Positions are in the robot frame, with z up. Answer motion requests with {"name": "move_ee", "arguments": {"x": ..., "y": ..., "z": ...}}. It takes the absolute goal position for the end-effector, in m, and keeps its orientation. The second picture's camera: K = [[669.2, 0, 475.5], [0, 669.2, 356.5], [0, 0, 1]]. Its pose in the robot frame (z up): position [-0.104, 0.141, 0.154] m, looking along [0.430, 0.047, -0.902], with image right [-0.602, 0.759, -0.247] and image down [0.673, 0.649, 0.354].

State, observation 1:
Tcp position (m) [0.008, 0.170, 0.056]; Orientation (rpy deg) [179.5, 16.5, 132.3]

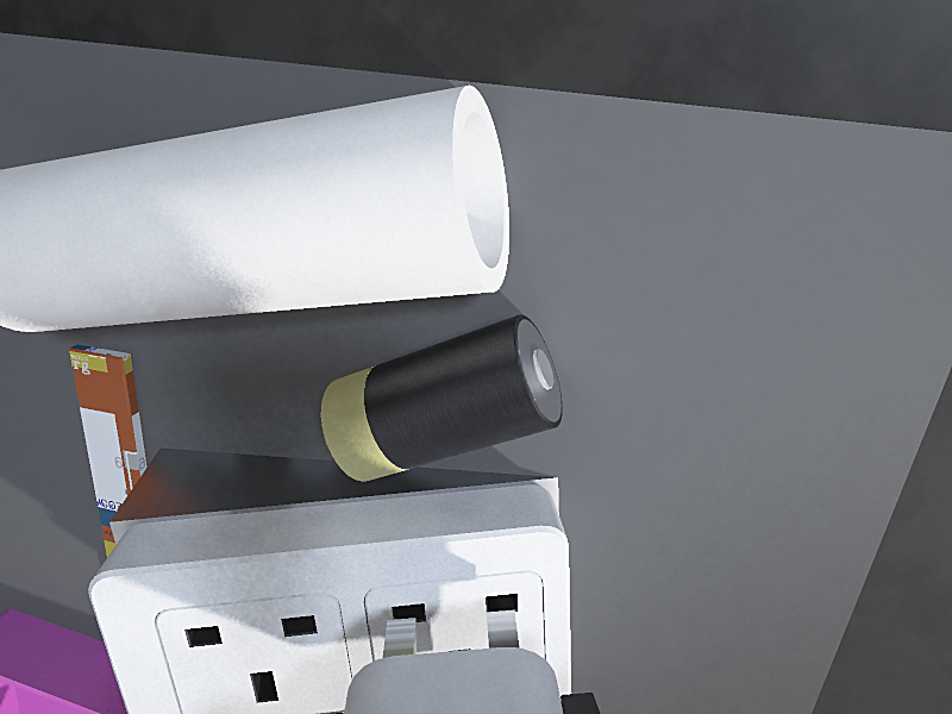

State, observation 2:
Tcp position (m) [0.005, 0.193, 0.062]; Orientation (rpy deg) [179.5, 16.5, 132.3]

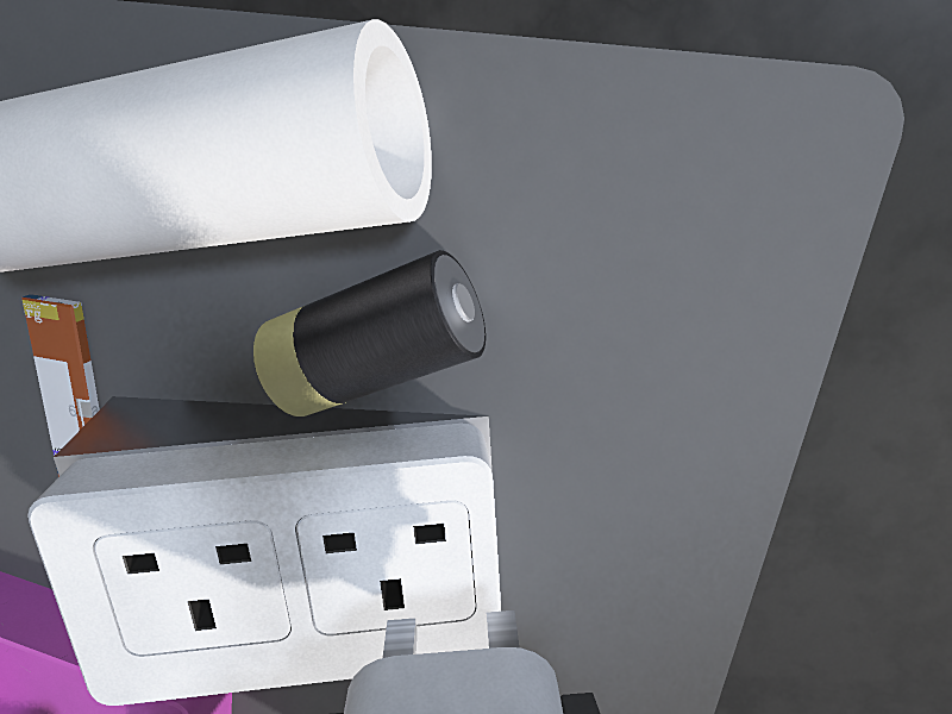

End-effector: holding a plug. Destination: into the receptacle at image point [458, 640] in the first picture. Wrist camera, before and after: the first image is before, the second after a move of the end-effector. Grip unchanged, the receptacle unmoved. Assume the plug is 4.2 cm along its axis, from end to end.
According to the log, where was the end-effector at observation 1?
[0.008, 0.170, 0.056]
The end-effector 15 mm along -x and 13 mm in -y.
{"name": "move_ee", "arguments": {"x": -0.010, "y": 0.180, "z": 0.062}}
